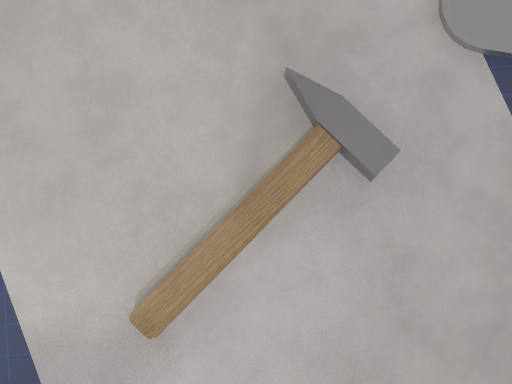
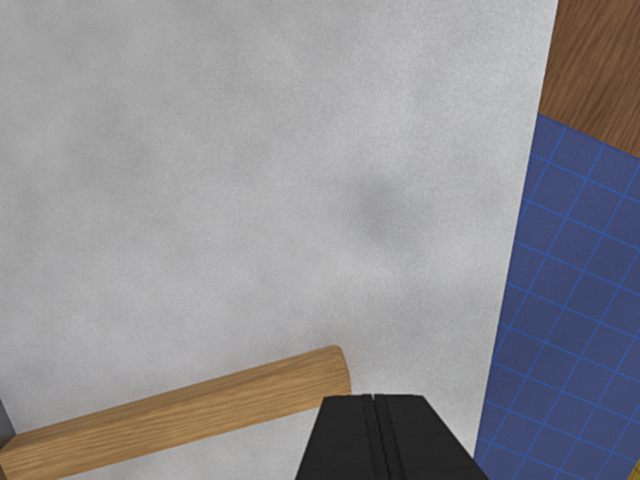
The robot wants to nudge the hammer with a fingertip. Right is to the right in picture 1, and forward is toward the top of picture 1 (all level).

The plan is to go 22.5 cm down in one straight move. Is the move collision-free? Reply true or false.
false
